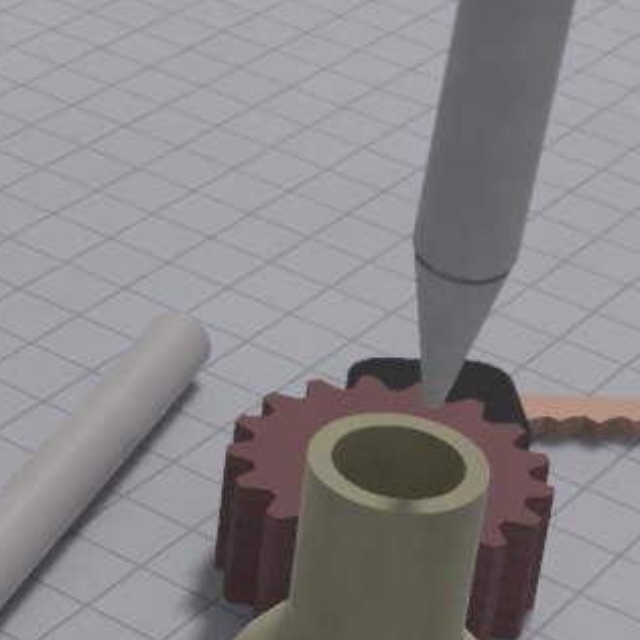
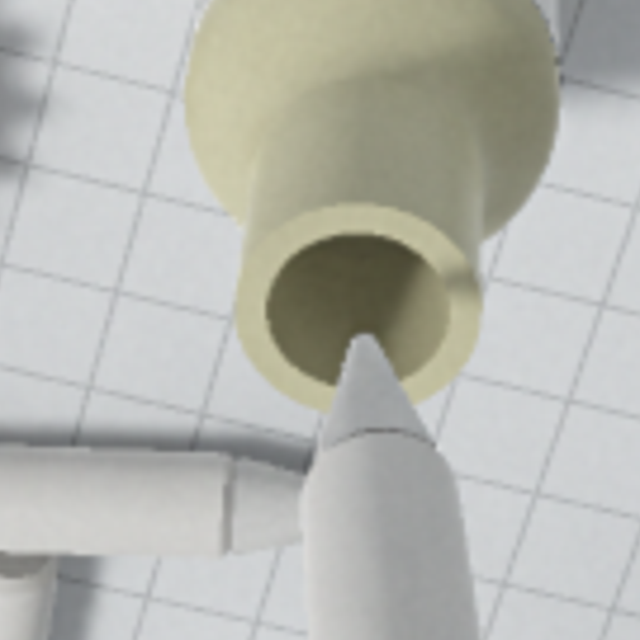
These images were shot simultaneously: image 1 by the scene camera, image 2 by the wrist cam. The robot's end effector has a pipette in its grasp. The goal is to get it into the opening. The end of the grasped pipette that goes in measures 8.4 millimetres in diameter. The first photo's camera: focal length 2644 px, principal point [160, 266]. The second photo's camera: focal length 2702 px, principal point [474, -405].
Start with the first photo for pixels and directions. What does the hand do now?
Swing the pipette's tail end 2.5° left and 6.0° to the far side, pivoting on its leading end. Shift the pipette 0.0022 m left. Then push it straight in.
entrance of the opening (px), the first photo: [398, 461]
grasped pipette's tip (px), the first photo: [432, 403]
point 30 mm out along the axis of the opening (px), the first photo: [442, 162]
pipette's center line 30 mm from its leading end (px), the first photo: [493, 113]
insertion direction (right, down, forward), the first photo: [-0.08, 0.87, 0.48]
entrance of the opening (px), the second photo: [358, 312]
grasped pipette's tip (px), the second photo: [363, 346]
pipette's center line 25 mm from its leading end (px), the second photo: [389, 590]
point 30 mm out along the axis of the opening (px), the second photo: [336, 622]
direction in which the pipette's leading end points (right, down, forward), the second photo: [-0.09, -0.26, 0.96]
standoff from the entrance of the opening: 0.0072 m
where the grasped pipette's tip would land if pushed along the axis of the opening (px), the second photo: [368, 281]
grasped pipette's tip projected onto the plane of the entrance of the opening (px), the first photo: [422, 472]
